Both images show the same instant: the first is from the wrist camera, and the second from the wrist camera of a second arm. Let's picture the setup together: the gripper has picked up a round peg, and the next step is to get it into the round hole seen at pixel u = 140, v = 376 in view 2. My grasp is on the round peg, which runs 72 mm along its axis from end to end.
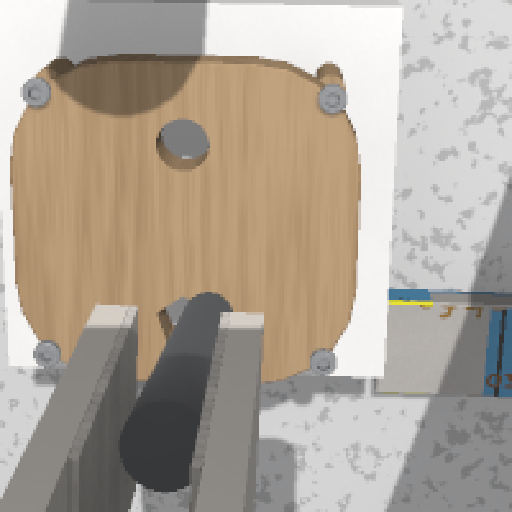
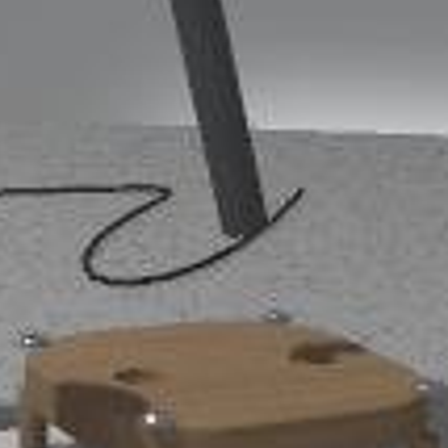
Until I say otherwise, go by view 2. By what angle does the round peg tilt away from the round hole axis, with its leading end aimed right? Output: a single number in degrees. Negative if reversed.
14

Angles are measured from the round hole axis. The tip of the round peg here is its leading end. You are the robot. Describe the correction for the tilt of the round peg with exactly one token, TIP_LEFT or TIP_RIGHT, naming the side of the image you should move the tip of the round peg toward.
TIP_LEFT

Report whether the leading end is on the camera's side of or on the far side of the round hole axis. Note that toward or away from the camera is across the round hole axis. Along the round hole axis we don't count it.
Far side

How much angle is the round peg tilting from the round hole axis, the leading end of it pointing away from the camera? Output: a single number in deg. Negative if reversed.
6

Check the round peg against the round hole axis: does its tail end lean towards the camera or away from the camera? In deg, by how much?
6° towards

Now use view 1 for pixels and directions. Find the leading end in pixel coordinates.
x=208, y=317

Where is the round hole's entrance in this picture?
x=182, y=145

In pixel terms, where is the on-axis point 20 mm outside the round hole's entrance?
x=169, y=178

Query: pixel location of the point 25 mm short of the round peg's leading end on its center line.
x=198, y=347

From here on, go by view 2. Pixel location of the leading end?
x=246, y=229

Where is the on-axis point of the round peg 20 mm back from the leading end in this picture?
x=220, y=114

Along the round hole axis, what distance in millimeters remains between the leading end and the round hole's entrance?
22 mm

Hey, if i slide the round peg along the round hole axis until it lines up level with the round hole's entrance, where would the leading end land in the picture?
x=241, y=354

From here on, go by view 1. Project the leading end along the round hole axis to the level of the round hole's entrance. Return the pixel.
x=218, y=266

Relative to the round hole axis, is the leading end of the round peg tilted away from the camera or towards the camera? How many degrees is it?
15° away

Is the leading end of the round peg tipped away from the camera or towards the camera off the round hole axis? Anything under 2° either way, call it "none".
Away

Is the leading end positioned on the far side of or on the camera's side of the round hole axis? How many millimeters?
20 mm to the far side

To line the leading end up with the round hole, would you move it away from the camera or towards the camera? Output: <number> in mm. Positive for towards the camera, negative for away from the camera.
20
